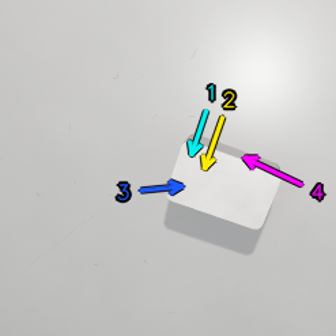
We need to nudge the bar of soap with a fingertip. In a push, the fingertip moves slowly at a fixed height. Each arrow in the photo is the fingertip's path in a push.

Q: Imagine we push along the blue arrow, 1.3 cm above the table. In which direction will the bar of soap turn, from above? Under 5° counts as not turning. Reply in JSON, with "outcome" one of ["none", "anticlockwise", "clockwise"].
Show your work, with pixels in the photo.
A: The push goes from [141, 190] to [181, 186].
In the photo, it goes mostly right.
The center of mass is at [224, 181].
The push's line passes through the center of mass.
Pushing right, through the center of mass, slides it with almost no turn.
Answer: {"outcome": "none"}
